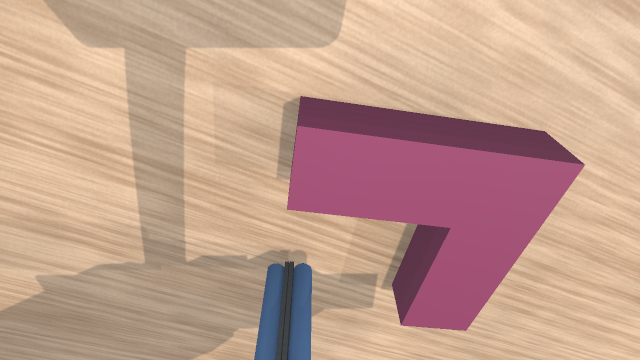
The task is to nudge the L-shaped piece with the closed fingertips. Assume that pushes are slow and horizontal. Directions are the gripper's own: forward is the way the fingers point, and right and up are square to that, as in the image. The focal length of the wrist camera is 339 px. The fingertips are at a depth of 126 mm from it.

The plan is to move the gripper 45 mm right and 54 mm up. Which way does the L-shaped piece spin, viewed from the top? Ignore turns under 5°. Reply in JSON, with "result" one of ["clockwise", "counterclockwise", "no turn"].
{"result": "clockwise"}
